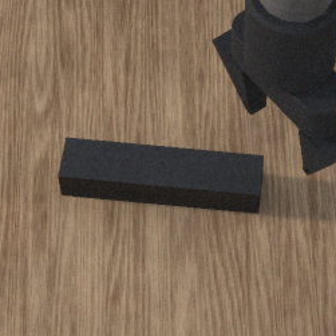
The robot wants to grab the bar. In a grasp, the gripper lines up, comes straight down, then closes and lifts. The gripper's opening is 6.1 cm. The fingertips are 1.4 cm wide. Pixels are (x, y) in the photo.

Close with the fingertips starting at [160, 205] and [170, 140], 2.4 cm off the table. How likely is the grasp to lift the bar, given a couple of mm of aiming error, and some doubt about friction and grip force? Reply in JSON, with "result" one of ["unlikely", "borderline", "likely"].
{"result": "likely"}
